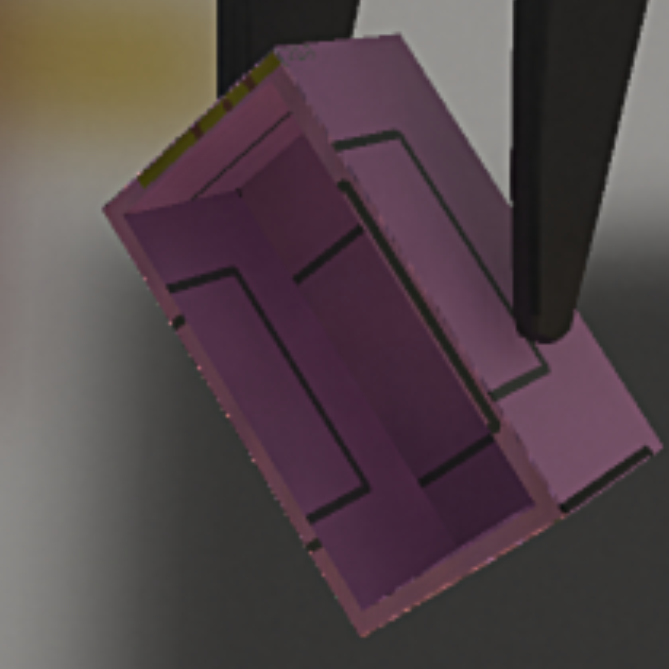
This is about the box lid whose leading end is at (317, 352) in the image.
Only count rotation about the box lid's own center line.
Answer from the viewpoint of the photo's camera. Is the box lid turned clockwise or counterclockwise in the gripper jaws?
Counterclockwise
